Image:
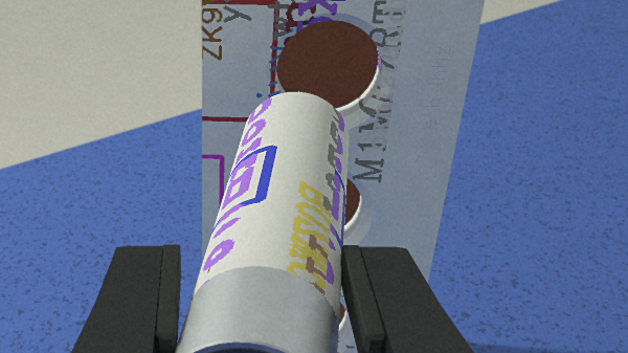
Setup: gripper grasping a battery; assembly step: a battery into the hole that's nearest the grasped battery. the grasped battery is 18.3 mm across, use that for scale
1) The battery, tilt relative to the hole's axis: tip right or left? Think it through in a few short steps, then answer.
Tip at (295, 140)
50 mm back along its center line: (263, 320)
If it were straight, that would be at (312, 325)
The difference has a component of 47.5 px left
At about 8.23 px/mm, that's 47.5 / 8.23 = 5.8 mm
Its rear end leans asin(5.8 / 50) = 7° that way, so its tip points right
Answer: right
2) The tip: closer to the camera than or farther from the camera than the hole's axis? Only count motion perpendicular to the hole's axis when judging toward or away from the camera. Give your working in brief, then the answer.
Tip at (295, 140), hole at (329, 75)
Gap along the axis ≈ 19.5 mm
Pushed straight in, it lands at (291, 95)
Its miss has a component of 13.0 px farther from the camera
Scale that way ≈ 4.89 px/mm
Offset = 13.0 / 4.89 = 2.7 mm
Answer: farther
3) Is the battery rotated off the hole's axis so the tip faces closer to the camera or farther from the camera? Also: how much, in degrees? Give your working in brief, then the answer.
Tip at (295, 140)
50 mm back along its center line: (263, 320)
If it were straight, that would be at (312, 325)
The difference has a component of 9.3 px closer to the camera
At about 6.4 px/mm, that's 9.3 / 6.4 = 1.5 mm
Its rear end leans asin(1.5 / 50) = 2° that way, so its tip points farther from the camera
Answer: farther, 2°
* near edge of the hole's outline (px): (322, 24)
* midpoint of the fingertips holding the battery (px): (260, 258)
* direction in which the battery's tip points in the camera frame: [0.17, -0.56, 0.81]
